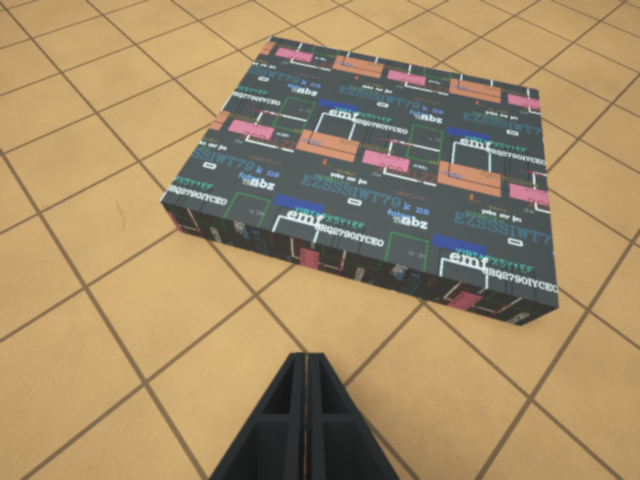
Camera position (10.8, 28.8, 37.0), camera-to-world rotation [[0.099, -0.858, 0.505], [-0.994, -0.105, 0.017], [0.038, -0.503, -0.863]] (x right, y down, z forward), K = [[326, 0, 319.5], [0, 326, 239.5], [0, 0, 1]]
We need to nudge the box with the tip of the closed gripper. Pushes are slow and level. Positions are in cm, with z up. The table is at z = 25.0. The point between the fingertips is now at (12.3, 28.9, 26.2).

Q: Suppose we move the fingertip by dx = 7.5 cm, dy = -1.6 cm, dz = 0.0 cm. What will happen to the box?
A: It slides along with almost no turn.
